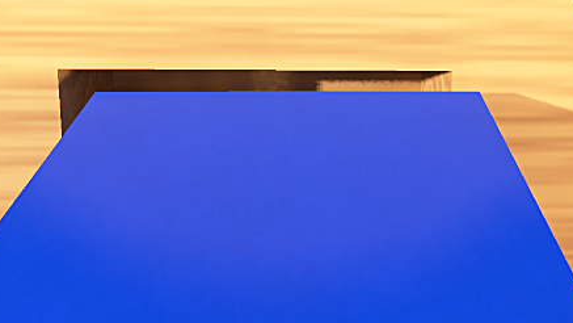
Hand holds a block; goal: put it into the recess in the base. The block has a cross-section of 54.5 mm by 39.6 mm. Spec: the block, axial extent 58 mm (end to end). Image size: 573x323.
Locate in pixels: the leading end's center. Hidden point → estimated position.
(289, 215)
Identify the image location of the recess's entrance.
(257, 201)
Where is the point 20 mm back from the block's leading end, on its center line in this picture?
(282, 311)
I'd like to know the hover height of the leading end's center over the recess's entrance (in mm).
4 mm
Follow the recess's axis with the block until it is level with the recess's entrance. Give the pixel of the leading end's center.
(290, 201)
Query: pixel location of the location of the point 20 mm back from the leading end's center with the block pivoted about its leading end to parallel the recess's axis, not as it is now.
(284, 311)
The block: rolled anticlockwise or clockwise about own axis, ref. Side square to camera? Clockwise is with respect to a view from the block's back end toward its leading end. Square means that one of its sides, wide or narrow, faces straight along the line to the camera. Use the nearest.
Anticlockwise
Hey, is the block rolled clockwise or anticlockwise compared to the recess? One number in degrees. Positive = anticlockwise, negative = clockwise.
1
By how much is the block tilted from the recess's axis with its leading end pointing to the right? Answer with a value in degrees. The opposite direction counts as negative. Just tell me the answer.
1
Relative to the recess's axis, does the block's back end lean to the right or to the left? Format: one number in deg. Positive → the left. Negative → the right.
1
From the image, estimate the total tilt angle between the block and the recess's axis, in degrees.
1°
